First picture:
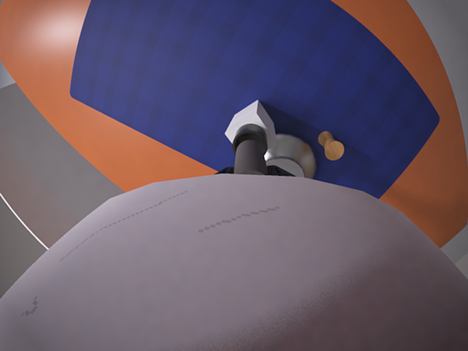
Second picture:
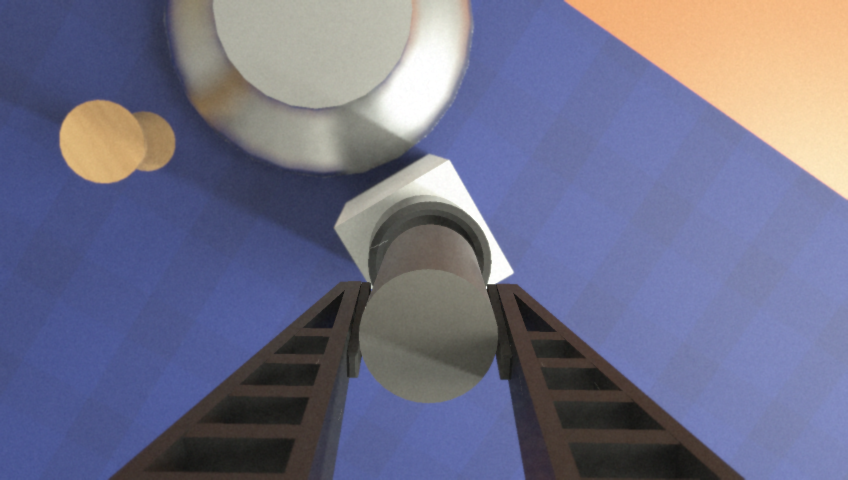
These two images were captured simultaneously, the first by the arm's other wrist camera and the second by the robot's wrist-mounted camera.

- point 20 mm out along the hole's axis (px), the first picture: (248, 156)
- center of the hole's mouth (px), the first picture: (249, 147)
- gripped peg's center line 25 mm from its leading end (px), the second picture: (429, 297)
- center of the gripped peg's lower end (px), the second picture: (430, 272)
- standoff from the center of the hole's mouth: 12.8 mm
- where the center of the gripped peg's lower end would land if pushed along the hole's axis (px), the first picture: (250, 147)
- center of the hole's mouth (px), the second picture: (430, 263)
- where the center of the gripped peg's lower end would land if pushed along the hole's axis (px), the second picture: (426, 263)
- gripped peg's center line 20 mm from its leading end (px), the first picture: (250, 163)
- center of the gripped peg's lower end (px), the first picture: (250, 152)
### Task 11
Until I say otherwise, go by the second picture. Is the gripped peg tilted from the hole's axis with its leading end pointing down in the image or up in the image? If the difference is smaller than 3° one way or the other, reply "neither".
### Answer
neither
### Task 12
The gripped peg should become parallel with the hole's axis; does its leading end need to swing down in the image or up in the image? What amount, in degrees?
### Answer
1° down
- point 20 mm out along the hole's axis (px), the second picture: (436, 278)
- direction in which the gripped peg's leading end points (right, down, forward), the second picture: [0.01, -0.17, 0.99]
